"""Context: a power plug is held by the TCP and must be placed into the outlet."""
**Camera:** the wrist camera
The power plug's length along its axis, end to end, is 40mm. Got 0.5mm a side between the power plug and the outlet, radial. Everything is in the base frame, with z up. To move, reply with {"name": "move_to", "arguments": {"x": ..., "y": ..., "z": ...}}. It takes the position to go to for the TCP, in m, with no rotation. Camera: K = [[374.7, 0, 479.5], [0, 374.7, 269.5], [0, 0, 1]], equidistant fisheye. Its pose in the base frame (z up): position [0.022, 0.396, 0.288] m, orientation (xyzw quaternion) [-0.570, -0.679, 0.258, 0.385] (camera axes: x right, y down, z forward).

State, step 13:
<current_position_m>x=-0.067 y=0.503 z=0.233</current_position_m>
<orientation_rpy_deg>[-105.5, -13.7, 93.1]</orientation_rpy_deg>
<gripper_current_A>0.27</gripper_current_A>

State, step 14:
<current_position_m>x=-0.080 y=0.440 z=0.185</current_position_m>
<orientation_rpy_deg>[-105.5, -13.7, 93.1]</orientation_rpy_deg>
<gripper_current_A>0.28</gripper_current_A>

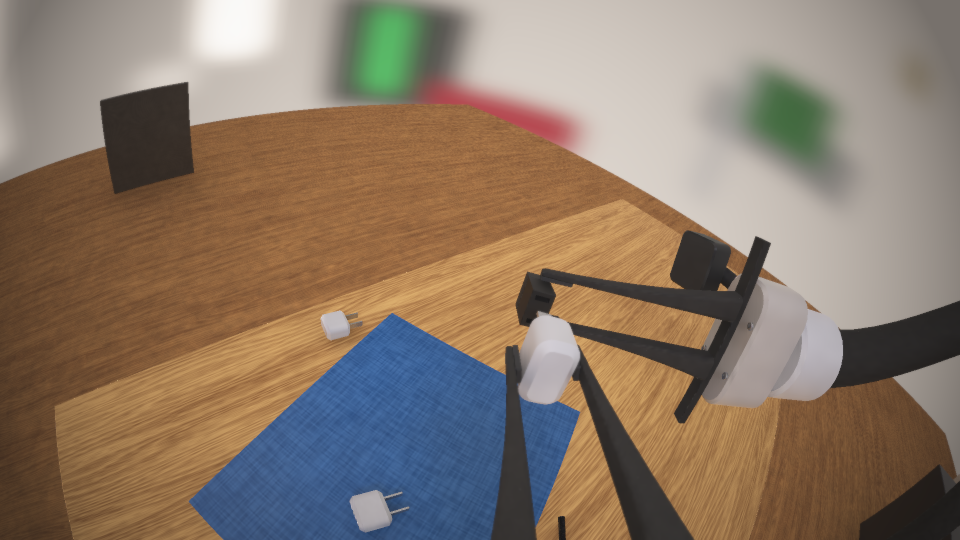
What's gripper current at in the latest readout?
0.28 A
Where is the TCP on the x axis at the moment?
-0.080 m
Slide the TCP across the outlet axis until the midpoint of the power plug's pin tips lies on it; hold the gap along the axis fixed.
{"name": "move_to", "arguments": {"x": -0.080, "y": 0.442, "z": 0.186}}
